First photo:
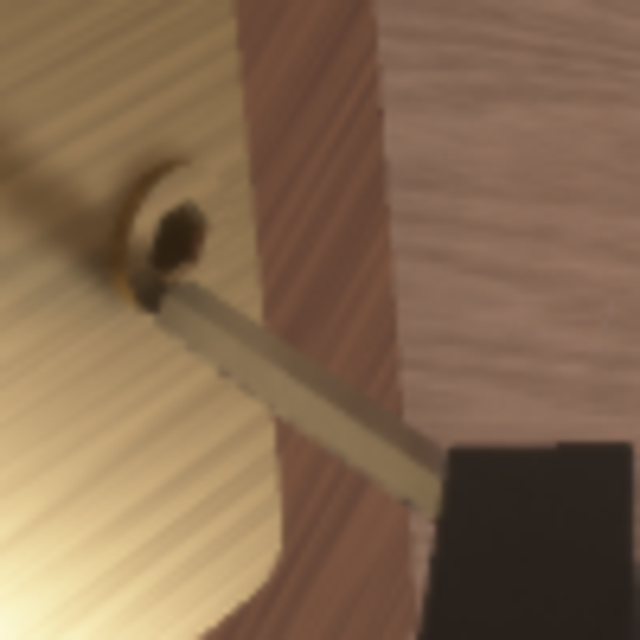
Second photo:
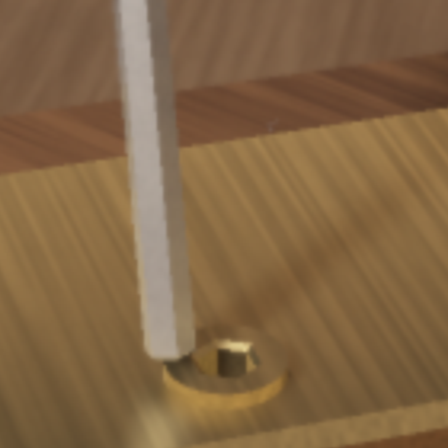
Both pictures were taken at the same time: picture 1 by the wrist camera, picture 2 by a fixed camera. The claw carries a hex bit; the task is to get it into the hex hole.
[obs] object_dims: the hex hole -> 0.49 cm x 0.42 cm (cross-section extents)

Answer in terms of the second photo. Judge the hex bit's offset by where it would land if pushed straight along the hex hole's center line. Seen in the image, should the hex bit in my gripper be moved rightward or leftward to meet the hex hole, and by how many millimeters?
Rightward, 4 mm
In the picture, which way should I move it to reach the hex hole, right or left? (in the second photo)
right
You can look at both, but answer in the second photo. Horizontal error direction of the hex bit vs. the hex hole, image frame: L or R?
L
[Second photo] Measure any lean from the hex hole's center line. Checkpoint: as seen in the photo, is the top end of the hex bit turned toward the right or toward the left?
left
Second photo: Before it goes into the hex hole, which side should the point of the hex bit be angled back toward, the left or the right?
It should be angled back toward the left.
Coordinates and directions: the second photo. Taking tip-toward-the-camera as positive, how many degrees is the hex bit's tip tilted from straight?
15 degrees
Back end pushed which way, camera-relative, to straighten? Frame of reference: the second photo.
Toward the camera.
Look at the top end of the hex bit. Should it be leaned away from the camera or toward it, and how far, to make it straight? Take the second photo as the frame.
Toward the camera, 15 degrees
